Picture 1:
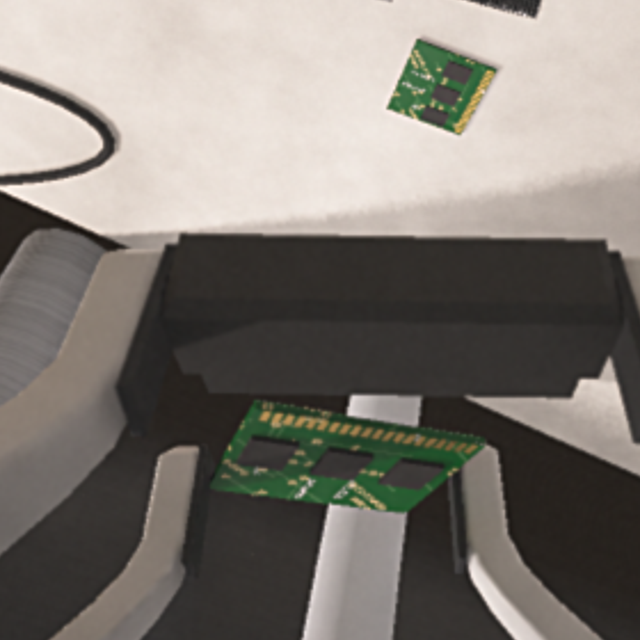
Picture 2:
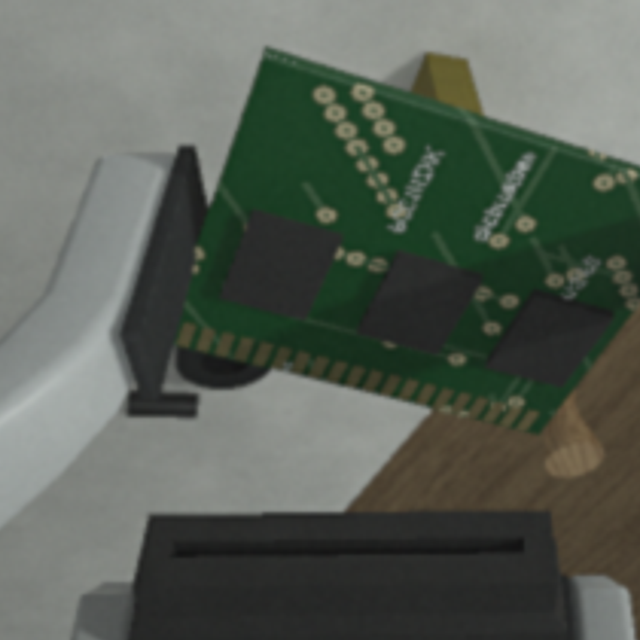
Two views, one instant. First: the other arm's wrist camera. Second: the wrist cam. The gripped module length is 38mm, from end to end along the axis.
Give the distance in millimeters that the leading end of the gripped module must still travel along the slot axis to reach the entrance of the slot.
26.9 mm
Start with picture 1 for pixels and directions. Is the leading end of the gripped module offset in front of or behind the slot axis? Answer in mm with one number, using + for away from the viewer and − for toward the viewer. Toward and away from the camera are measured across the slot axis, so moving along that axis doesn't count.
2.8
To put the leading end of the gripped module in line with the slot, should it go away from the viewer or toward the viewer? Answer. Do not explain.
toward
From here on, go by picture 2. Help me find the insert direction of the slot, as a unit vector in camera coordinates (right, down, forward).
[0.00, 0.80, 0.60]
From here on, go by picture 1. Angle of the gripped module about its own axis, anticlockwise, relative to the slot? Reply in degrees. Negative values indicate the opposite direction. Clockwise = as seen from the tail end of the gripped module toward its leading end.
-1.0
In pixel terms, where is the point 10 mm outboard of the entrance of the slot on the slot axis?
(390, 395)
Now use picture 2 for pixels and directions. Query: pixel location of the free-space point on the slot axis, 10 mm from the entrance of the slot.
(343, 499)
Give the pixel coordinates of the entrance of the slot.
(347, 547)
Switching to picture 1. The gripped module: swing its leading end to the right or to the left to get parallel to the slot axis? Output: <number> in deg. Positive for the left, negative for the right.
21.4
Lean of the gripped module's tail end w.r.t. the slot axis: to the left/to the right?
left
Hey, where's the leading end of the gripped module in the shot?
(376, 423)
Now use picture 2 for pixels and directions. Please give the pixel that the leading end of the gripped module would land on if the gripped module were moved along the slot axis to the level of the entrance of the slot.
(368, 525)
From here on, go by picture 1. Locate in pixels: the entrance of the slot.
(390, 364)
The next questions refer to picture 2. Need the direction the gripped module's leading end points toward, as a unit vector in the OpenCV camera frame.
[-0.36, 0.73, 0.58]
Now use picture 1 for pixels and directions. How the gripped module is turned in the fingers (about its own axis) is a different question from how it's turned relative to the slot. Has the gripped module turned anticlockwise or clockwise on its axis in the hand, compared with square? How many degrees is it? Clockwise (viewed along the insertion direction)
anticlockwise, 0.8 deg
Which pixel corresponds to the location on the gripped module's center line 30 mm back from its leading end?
(322, 484)
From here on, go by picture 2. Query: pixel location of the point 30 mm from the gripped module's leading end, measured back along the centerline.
(466, 193)
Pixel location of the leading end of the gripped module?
(358, 385)
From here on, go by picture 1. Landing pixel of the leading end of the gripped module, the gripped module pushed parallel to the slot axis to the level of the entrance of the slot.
(374, 347)
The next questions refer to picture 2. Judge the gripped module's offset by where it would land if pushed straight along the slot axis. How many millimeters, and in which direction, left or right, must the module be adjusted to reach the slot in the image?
2.7 mm, left
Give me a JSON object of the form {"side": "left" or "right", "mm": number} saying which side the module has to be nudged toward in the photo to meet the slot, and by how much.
{"side": "left", "mm": 2.7}
